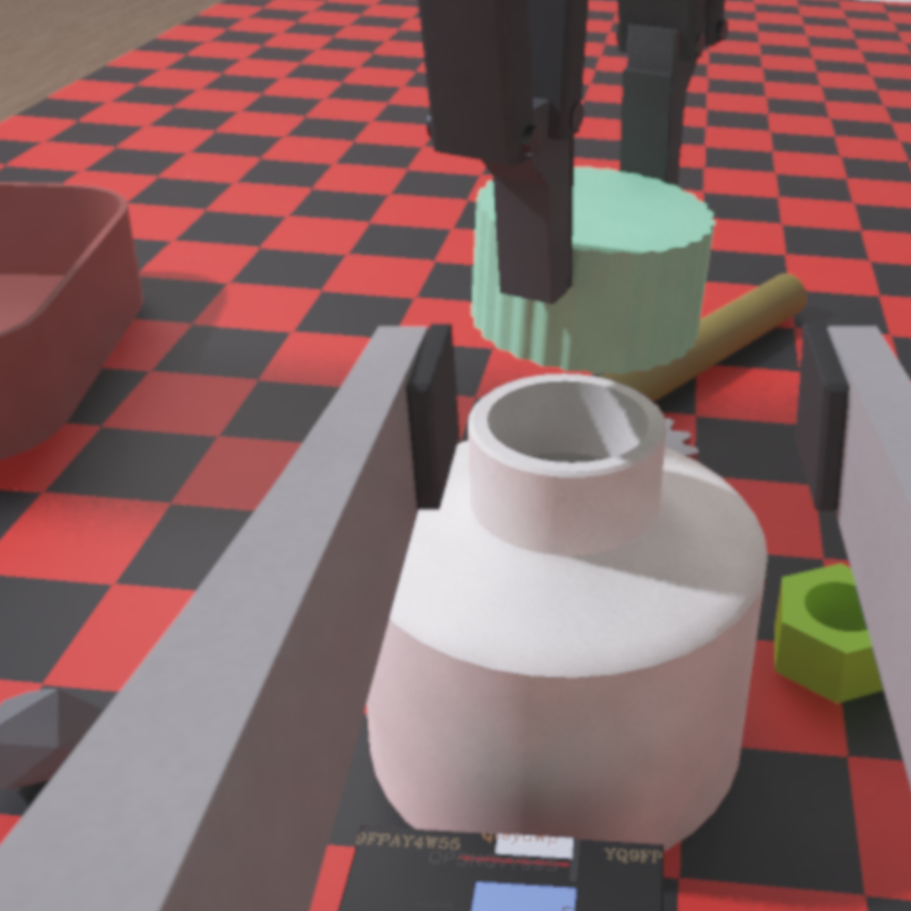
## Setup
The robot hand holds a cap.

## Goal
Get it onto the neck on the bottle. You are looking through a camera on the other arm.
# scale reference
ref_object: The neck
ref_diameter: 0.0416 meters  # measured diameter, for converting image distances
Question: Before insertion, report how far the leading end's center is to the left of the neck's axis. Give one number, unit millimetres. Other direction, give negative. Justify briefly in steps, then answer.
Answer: Leading end at [585, 319], neck at [568, 419]
Gap along the axis ≈ 21.7 mm
Pushed straight on, it lands at [581, 412]
Its miss has a component of 13.3 px right
Scale that way ≈ 4.73 px/mm
Offset = 13.3 / 4.73 = 2.8 mm
So: -2.8
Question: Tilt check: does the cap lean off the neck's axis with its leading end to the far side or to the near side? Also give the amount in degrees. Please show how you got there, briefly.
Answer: If it were straight, the cap would be seen about 64° from end-on
It's seen about 65° from end-on
Its upper end leans 65 - 64 = 1° to the far side, so its leading end points to the near side
So: 1 deg to the near side
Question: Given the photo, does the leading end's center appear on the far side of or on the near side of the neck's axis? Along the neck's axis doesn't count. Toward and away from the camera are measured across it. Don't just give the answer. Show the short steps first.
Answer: Leading end at [585, 319], neck at [568, 419]
Gap along the axis ≈ 21.7 mm
Pushed straight on, it lands at [581, 412]
Its miss has a component of 8.0 px to the far side
Scale that way ≈ 2.38 px/mm
Offset = 8.0 / 2.38 = 3.4 mm
So: Far side
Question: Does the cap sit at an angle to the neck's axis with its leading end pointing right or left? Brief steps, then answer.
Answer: Leading end at [585, 319]
20 mm back along its center line: [594, 227]
If it were straight, that would be at [589, 227]
The difference has a component of 5.5 px right
At about 5.12 px/mm, that's 5.5 / 5.12 = 1.1 mm
Its upper end leans asin(1.1 / 20) = 3° that way, so its leading end points left
So: Left
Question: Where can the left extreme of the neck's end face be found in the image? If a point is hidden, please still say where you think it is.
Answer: [473, 415]
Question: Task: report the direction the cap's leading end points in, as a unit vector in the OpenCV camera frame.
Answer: [-0.11, 0.86, 0.49]
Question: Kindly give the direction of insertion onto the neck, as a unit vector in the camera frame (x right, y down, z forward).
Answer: [-0.05, 0.86, 0.50]
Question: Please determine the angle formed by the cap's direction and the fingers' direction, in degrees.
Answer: 4
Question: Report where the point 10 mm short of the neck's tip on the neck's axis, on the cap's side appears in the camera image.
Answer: [569, 377]
